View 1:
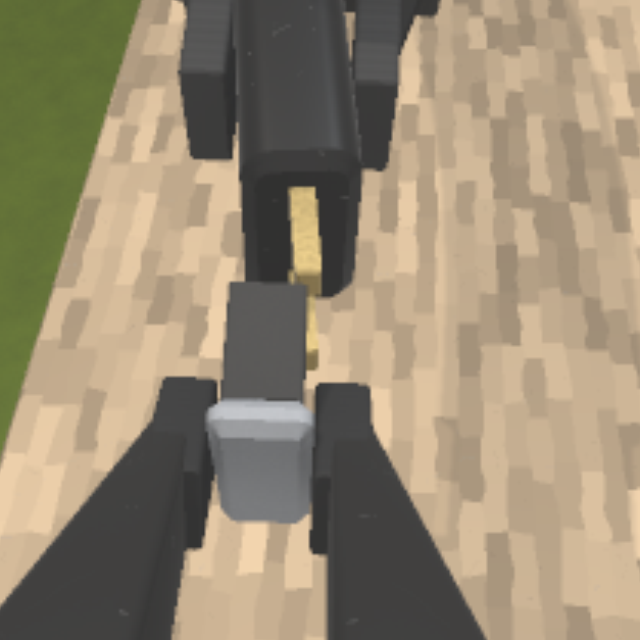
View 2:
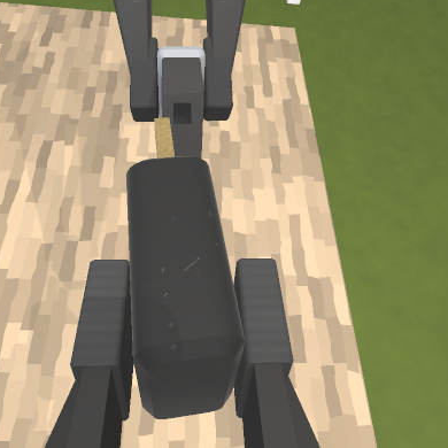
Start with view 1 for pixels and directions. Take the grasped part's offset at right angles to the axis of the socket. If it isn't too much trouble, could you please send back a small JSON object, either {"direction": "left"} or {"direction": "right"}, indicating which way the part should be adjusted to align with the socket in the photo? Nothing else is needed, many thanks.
{"direction": "left"}
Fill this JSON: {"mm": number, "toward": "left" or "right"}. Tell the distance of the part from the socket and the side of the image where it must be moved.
{"mm": 5.7, "toward": "left"}
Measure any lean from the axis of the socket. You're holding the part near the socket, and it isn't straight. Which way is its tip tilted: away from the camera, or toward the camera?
toward
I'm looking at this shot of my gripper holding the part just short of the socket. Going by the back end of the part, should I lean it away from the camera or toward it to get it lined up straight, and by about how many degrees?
Toward the camera, 5°
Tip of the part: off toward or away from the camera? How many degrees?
Toward, 5°
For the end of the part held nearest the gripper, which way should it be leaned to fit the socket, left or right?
right
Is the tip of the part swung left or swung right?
It's swung right.
